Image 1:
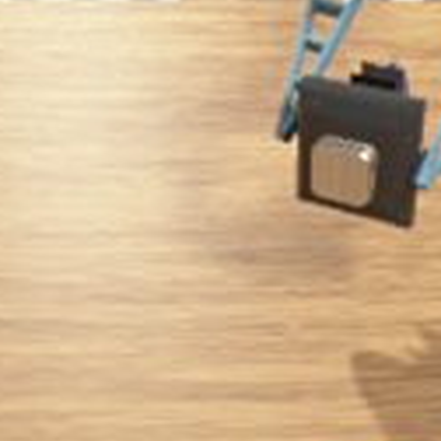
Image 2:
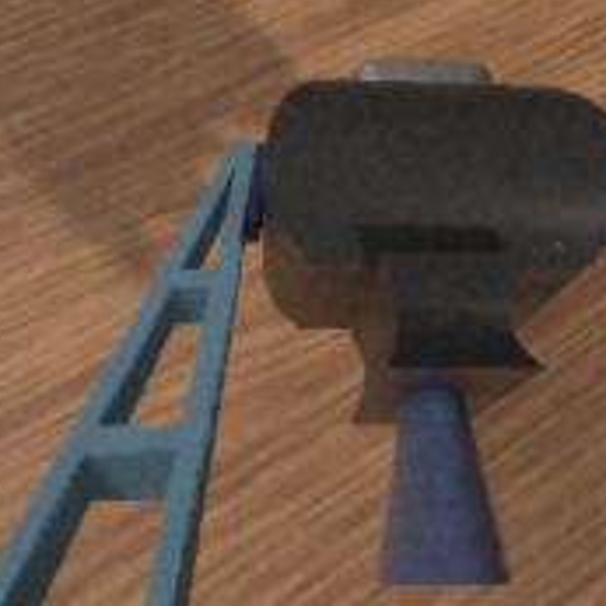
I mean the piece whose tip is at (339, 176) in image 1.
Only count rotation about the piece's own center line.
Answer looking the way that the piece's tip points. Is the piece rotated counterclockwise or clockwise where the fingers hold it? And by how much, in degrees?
clockwise, 6 degrees
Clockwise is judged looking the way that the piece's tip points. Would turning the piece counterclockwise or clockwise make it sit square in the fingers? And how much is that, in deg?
counterclockwise, 6 degrees
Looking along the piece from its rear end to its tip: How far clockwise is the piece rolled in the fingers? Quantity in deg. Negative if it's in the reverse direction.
6
